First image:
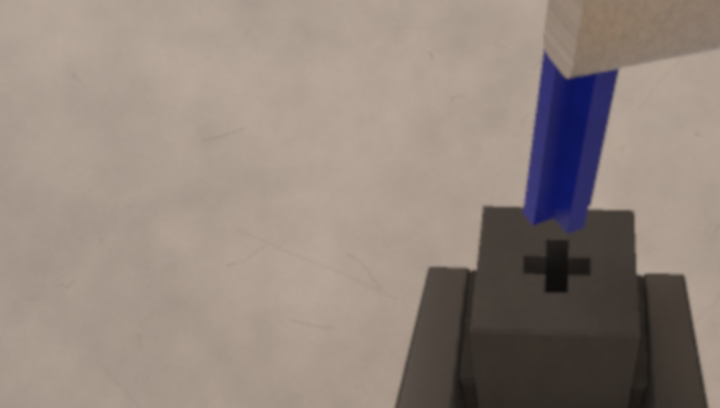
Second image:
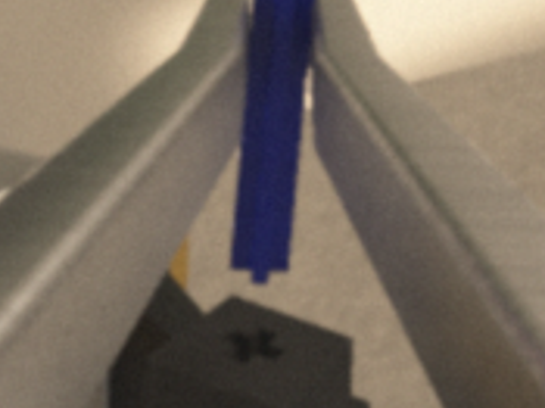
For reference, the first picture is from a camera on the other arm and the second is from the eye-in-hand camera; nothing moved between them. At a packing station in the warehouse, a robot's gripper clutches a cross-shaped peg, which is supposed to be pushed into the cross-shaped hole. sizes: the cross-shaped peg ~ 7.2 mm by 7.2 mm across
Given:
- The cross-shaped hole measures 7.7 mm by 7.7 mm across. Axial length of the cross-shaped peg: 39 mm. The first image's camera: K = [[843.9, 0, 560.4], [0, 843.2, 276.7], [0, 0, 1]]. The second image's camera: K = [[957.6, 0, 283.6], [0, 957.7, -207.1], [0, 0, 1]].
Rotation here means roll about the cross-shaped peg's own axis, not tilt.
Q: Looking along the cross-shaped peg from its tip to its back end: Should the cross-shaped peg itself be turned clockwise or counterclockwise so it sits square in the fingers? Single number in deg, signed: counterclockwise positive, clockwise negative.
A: 2.9
